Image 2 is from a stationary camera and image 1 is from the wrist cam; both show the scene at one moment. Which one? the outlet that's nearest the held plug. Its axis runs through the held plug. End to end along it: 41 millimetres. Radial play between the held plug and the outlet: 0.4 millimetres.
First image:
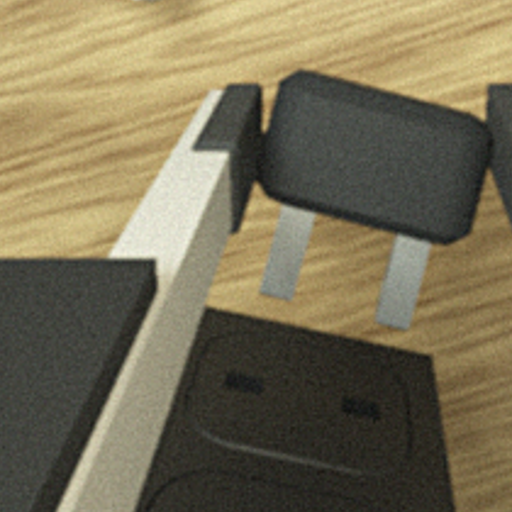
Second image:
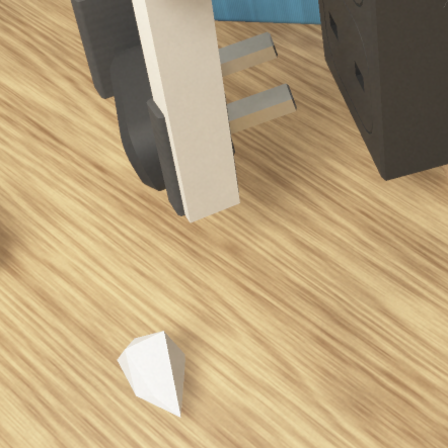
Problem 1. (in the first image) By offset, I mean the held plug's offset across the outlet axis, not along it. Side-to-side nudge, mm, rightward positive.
-1.7 mm
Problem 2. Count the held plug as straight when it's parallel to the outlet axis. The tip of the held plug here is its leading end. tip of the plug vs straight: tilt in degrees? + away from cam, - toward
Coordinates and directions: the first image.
-9°
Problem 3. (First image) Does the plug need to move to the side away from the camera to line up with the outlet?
No
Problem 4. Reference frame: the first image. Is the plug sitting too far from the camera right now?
Yes
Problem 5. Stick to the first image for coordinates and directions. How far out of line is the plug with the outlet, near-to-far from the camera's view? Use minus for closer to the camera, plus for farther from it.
+2.9 mm
